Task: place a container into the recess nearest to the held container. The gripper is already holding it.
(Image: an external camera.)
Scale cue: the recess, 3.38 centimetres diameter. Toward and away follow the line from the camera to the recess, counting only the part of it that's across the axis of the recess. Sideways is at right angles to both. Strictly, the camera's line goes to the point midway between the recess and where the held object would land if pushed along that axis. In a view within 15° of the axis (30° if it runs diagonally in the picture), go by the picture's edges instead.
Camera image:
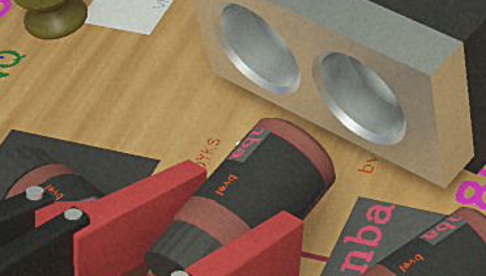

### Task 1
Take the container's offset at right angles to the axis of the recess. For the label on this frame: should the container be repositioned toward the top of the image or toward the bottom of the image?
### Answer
Bottom
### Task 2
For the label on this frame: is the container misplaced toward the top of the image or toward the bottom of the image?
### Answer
Top
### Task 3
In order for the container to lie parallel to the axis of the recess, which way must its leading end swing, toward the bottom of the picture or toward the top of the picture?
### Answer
Down
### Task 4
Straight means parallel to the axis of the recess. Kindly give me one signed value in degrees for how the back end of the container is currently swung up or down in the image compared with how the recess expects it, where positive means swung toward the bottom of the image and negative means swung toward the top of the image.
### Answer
+4°
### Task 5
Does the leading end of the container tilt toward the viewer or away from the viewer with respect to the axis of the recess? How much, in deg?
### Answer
Toward, 3 deg
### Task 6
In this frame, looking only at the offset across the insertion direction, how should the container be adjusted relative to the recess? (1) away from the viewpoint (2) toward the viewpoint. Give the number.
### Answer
1
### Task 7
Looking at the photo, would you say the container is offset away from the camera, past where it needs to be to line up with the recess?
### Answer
No
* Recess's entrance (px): [358, 99]
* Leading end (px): [300, 147]
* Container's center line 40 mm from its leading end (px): [216, 245]
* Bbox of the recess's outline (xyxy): [316, 56, 400, 139]
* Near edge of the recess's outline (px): [377, 80]
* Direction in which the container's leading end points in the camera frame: [0.52, -0.70, 0.49]
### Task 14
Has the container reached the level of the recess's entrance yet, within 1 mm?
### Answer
No
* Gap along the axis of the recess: 30 mm
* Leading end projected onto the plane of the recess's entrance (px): [361, 87]
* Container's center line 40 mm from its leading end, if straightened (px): [209, 236]
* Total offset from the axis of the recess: 7 mm
